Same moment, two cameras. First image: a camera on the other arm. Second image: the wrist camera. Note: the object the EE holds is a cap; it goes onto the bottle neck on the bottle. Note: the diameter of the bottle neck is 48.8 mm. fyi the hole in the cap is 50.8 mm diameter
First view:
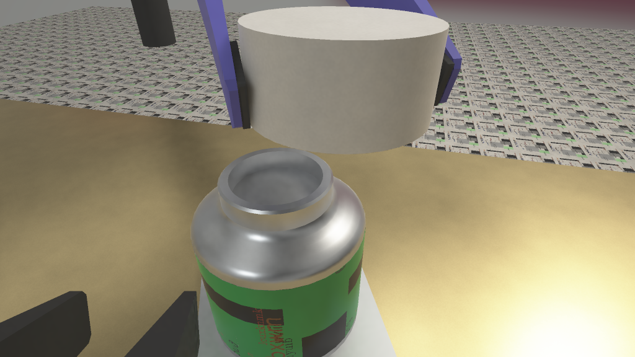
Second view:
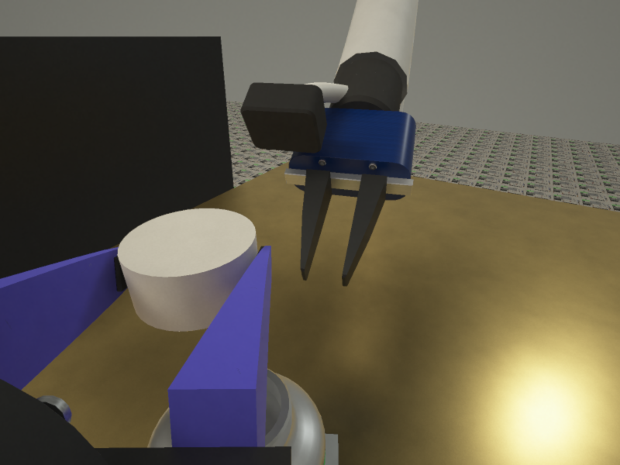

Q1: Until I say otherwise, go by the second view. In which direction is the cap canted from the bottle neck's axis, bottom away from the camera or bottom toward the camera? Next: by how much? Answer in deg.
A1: away, 1.5 degrees

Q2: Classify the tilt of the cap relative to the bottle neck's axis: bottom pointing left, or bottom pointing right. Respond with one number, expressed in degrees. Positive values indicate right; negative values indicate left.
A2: 2.2

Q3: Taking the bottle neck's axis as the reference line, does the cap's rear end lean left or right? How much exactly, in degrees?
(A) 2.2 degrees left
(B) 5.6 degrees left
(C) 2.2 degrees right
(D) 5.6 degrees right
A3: A

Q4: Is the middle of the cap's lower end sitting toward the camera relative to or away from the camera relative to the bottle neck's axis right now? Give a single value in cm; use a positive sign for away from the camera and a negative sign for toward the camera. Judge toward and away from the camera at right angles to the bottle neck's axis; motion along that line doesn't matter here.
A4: 3.32

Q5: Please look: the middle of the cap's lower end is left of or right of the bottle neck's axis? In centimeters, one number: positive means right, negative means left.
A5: -0.76

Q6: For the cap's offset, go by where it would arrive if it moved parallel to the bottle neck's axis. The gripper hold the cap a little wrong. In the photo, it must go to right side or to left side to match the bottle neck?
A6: Right side
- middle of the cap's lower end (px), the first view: [337, 112]
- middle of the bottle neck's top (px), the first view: [275, 175]
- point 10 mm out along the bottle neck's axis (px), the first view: [274, 154]
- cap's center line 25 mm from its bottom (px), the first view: [341, 23]
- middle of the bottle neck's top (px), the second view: [234, 405]
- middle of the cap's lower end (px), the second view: [199, 287]
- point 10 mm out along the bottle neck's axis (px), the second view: [232, 389]
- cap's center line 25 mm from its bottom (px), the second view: [189, 239]
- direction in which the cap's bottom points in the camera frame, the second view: [0.01, 0.87, 0.49]
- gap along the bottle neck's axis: 3.95 cm
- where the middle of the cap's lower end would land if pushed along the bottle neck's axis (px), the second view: [209, 353]
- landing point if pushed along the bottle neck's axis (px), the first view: [334, 212]

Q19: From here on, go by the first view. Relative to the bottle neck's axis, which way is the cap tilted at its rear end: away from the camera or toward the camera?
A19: away

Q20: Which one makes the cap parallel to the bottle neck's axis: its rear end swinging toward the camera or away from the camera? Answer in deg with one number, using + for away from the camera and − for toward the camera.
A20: -2.4
